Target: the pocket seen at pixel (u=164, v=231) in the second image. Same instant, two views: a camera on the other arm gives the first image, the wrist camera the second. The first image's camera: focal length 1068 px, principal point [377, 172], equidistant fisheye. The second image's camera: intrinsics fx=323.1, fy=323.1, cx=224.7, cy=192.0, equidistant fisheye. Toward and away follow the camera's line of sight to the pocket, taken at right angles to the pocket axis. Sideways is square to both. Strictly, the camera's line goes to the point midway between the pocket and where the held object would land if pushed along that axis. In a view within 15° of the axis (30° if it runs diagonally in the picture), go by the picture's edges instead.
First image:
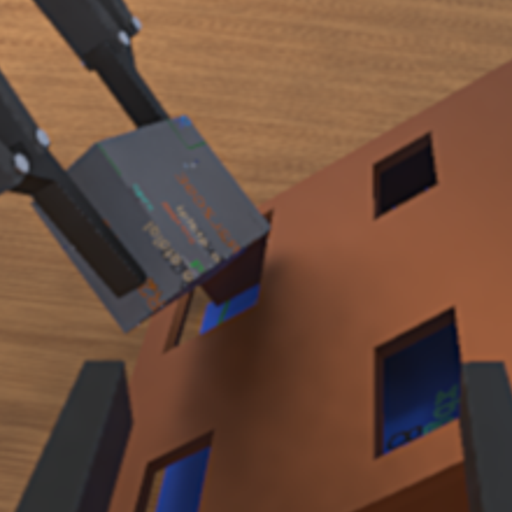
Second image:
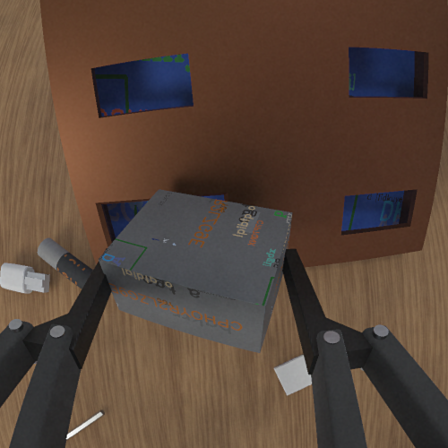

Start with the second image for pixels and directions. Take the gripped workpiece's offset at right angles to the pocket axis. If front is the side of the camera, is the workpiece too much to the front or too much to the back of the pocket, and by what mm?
Too much to the front, 15 mm.

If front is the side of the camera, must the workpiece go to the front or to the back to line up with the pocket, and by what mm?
To the back, 15 mm.

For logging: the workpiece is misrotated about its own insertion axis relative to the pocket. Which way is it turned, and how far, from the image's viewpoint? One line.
clockwise 5 degrees

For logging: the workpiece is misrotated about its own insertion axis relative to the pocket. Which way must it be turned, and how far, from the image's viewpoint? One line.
counterclockwise 5 degrees

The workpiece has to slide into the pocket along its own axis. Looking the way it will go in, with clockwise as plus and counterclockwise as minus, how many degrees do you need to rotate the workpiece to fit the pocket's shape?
-5°

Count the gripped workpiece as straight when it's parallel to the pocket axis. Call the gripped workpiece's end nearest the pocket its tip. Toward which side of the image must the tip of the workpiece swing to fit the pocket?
Left

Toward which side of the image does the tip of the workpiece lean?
Right

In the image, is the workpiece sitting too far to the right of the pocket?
Yes

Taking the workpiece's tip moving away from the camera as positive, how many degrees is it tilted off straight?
-13°

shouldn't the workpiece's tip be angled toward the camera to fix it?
no

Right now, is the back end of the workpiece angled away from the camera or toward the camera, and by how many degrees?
Away from the camera, 13 degrees
